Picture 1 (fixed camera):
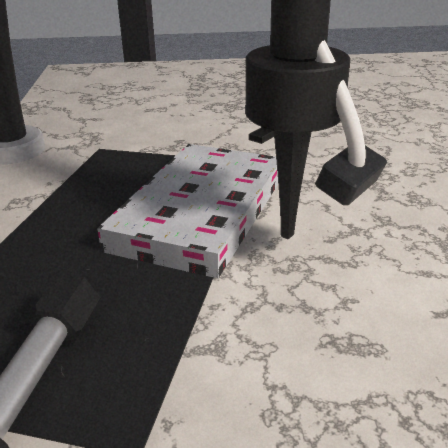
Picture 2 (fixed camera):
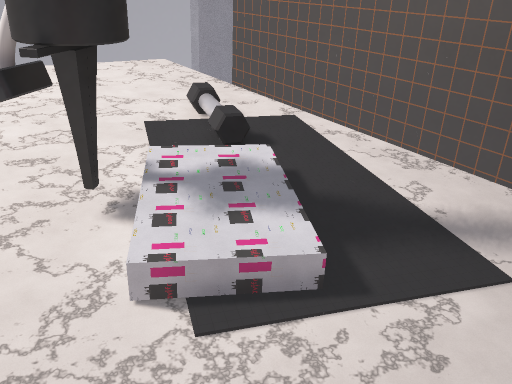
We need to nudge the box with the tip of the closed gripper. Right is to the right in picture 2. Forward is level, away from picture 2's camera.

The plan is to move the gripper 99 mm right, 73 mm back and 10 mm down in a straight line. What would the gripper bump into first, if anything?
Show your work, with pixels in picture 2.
Path of the gripper's tip: (91, 187) to (193, 244)
Height above the table: 14 mm to 4 mm
After 57 mm, a finger hits the box at (141, 187).
Answer: The box
